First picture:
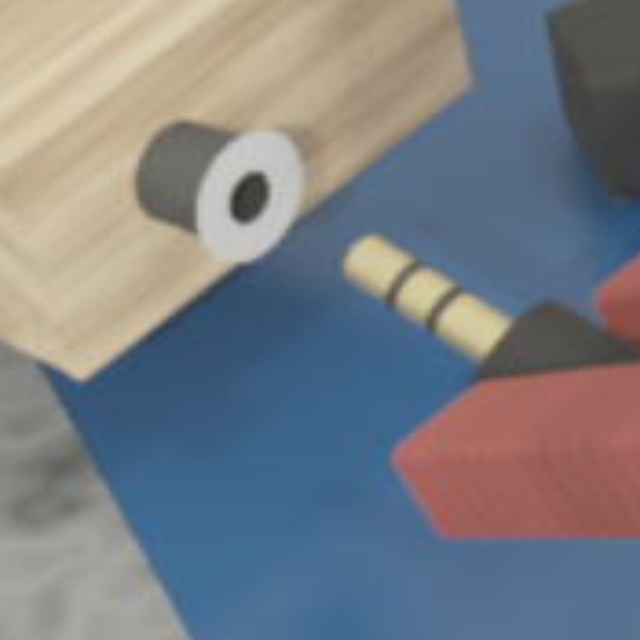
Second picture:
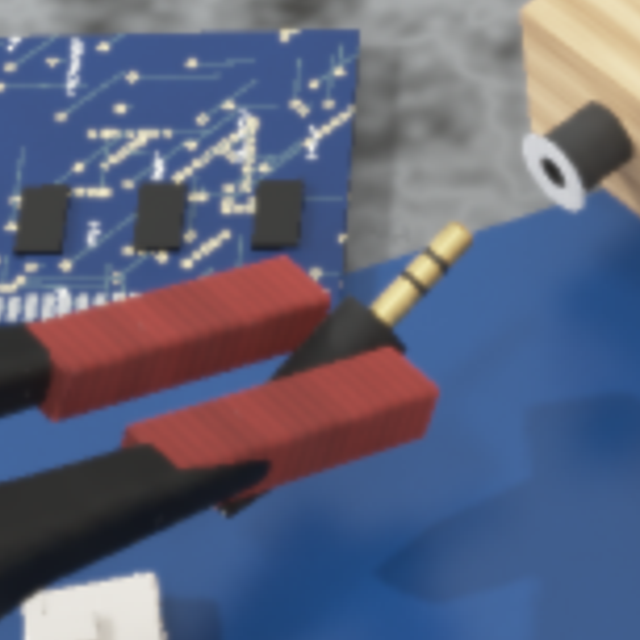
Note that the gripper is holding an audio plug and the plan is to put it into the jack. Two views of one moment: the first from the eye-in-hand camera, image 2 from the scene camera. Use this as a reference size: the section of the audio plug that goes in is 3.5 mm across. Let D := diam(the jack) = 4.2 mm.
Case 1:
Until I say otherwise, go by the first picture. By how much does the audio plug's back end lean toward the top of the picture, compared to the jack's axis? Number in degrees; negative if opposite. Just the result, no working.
-11

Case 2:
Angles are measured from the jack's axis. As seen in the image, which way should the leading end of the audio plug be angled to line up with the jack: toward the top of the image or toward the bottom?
bottom

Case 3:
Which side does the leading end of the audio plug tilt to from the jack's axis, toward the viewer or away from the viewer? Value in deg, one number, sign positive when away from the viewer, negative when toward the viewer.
-14

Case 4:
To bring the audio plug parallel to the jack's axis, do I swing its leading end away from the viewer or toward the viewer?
away
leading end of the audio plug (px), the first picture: (356, 254)
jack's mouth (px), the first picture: (249, 197)
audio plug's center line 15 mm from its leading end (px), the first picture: (529, 364)
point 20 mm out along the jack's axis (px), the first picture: (452, 269)
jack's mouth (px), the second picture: (553, 172)
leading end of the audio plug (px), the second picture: (465, 229)
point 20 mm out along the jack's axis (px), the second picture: (418, 272)
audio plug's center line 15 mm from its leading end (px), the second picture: (371, 329)
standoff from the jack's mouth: 12.1 mm
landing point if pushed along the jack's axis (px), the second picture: (546, 169)
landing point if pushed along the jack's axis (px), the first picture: (239, 211)

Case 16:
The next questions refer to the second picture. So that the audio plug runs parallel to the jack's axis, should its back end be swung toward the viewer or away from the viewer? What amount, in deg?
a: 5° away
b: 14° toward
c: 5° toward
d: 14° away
b

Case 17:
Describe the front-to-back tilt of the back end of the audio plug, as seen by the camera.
Leaning away from the camera
